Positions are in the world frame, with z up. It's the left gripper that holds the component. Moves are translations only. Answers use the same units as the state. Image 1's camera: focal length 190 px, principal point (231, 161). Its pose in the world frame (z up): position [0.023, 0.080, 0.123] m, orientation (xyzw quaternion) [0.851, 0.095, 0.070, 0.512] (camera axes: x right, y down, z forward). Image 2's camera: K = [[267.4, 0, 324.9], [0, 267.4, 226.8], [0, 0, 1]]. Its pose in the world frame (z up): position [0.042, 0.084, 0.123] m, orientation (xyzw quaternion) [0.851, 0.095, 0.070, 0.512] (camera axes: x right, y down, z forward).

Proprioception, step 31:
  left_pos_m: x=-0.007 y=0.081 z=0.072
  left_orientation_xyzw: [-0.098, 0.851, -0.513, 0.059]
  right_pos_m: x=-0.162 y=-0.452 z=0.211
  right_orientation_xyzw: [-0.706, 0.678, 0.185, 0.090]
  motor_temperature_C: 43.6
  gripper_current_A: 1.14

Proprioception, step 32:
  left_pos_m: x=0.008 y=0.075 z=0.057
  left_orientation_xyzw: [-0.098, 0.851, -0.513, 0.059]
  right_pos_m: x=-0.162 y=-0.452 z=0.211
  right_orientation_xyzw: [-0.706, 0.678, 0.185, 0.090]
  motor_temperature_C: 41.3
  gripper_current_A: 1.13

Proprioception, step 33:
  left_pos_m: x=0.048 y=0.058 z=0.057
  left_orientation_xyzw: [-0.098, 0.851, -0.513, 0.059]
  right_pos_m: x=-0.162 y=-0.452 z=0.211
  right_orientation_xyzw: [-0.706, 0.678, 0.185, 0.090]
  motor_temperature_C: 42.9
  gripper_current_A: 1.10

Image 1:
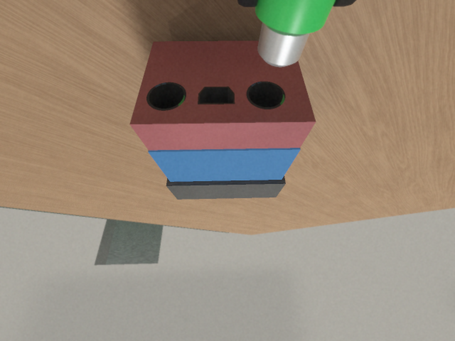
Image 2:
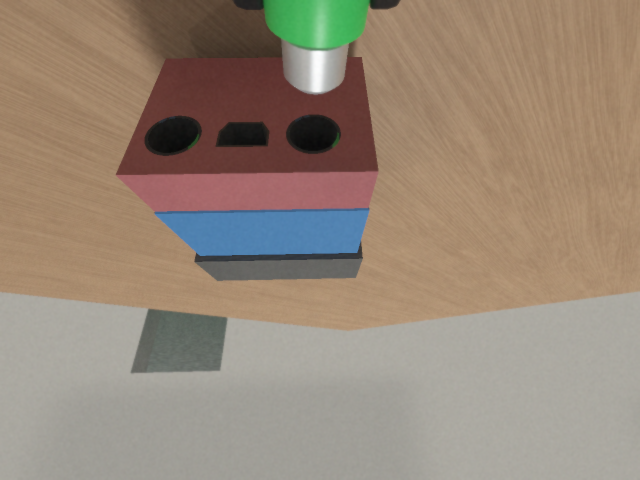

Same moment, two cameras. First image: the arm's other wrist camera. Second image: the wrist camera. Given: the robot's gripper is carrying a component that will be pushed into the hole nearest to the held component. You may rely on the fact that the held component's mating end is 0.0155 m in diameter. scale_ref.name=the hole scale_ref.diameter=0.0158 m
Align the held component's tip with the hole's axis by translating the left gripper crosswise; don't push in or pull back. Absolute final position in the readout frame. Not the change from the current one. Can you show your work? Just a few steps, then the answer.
Now at x=0.048 y=0.058 z=0.057
Move by x=-0.001 y=0.000 z=-0.002
x: 0.048 - 0.001 = 0.047
y: 0.058 + 0.000 = 0.058
z: 0.057 - 0.002 = 0.055
Answer: x=0.047 y=0.058 z=0.055
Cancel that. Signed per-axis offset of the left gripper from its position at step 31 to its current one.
x=0.055 y=-0.023 z=-0.015
